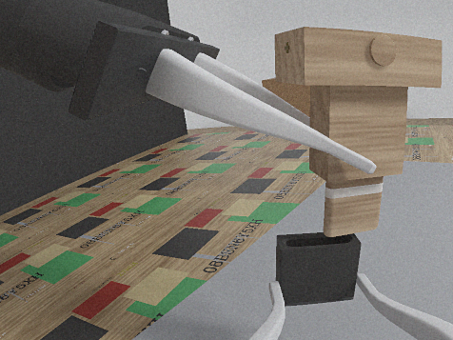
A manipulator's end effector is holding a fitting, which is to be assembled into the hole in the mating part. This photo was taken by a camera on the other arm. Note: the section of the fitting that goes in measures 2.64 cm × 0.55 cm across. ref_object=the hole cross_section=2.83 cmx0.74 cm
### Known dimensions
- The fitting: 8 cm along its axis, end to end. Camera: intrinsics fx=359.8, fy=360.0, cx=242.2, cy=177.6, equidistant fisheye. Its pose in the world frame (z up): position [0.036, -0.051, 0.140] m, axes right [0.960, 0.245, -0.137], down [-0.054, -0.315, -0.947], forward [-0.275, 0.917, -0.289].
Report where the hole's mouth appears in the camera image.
(318, 239)

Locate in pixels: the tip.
(351, 230)

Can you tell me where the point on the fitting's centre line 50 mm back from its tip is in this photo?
(358, 112)

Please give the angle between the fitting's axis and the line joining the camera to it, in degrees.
64.4°

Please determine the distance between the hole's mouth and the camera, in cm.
15.4 cm

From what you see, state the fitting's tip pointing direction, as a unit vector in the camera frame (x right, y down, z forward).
[0.03, 0.95, 0.30]

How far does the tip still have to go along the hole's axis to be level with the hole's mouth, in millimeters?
3.5 mm

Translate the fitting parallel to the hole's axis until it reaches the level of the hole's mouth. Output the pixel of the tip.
(350, 237)

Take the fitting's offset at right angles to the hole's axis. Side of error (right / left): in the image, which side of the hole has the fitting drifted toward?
Right

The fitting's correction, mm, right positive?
-13.6 mm

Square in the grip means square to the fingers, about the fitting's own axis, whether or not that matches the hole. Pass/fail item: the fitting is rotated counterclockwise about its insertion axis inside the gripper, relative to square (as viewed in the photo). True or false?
True

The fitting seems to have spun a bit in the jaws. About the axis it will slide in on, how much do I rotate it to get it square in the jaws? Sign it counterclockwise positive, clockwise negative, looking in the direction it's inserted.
-19.6°

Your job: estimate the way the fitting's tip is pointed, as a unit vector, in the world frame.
[-0.11, -0.02, -0.99]

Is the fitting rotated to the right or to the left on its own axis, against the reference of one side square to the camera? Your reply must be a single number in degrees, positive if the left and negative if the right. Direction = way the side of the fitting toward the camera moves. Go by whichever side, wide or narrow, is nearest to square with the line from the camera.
-31.1

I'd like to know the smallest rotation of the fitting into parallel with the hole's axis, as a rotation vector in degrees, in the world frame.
[0, 0, 0]

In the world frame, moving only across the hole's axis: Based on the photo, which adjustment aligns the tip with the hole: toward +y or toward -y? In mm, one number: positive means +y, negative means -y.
-3.6

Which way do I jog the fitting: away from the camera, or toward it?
toward

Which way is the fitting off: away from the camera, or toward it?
away

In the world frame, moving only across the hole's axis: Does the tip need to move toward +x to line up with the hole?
No

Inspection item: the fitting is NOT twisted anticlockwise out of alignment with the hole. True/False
False
